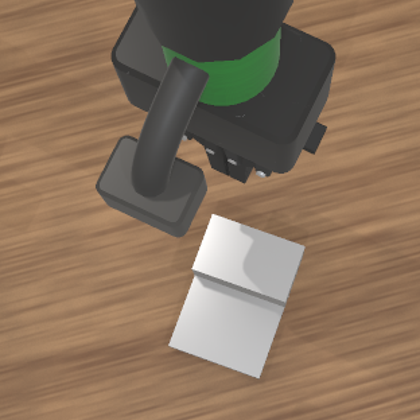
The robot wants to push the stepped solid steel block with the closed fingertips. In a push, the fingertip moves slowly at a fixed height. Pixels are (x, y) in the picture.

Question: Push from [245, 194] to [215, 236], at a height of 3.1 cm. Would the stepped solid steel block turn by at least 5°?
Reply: Yes
